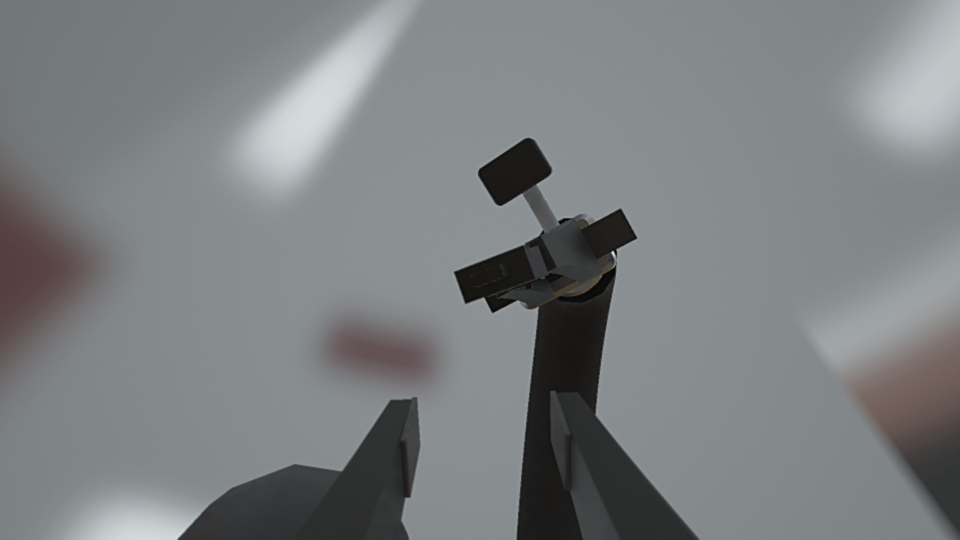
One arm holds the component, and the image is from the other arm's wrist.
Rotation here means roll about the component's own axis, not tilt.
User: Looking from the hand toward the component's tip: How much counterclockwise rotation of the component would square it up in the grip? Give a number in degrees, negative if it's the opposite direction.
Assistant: -8

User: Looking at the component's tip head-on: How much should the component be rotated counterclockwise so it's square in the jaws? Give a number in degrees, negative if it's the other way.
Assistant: 8

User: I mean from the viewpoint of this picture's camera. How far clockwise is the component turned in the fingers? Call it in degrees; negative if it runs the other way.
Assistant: 8
